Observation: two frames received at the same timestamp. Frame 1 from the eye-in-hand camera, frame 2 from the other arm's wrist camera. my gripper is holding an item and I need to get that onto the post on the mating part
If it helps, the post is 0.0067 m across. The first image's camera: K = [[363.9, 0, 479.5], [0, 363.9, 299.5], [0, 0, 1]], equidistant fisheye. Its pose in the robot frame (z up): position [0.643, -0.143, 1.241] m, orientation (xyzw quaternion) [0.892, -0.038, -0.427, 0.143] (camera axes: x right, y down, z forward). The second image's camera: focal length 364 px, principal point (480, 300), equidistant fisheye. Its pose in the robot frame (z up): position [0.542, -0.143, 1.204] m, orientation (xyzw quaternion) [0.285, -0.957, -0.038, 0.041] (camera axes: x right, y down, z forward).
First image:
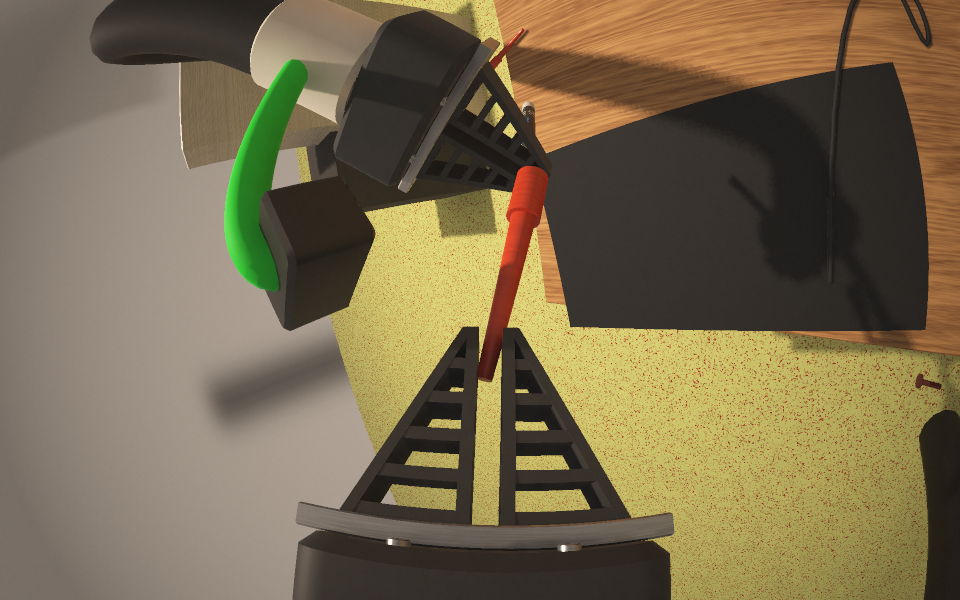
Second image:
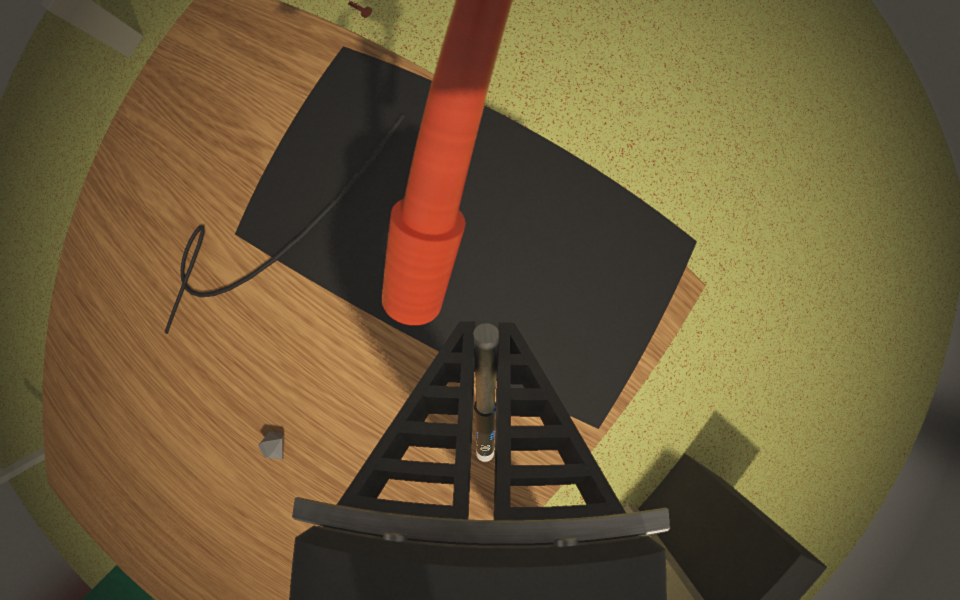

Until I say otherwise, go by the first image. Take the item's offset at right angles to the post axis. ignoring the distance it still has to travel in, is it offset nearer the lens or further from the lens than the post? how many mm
nearer the lens, 17.6 mm

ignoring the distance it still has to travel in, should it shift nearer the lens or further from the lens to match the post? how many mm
further from the lens, 17.6 mm

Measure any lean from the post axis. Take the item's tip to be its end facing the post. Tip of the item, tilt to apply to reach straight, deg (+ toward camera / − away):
-12.8°

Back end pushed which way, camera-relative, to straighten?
Toward the camera.

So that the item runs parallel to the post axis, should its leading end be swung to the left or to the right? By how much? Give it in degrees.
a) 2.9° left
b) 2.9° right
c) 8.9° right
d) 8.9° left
d

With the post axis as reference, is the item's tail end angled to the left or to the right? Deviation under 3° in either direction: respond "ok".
left

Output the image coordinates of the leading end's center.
(532, 176)

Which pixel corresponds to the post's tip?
(527, 183)

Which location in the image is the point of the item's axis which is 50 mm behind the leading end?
(507, 283)

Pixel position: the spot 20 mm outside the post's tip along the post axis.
(527, 208)

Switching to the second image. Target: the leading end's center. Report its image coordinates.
(411, 301)

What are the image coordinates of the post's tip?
(486, 333)

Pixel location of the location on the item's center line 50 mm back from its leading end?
(468, 56)

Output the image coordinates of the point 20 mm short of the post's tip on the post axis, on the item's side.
(486, 280)

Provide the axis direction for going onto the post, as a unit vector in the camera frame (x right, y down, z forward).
[0.01, 0.67, 0.74]

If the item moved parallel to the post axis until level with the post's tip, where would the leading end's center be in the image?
(424, 357)

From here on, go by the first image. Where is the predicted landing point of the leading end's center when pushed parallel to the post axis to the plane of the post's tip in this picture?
(532, 152)
